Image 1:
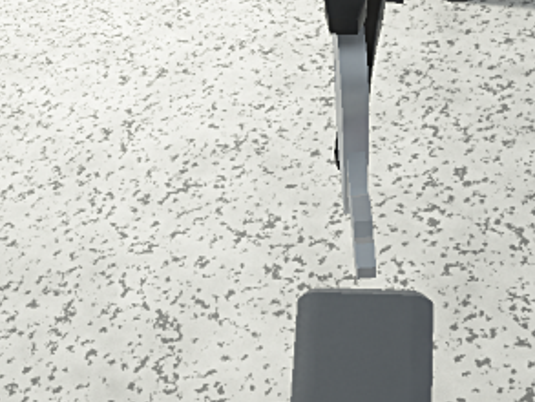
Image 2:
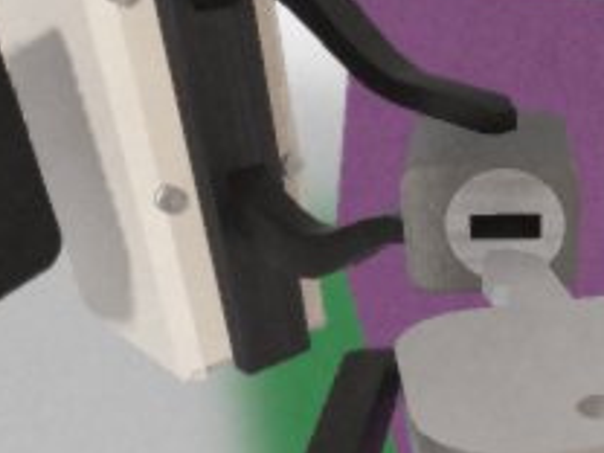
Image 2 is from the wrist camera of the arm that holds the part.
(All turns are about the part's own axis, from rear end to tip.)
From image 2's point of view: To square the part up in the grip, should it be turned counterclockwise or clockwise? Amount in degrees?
Clockwise, 1 deg
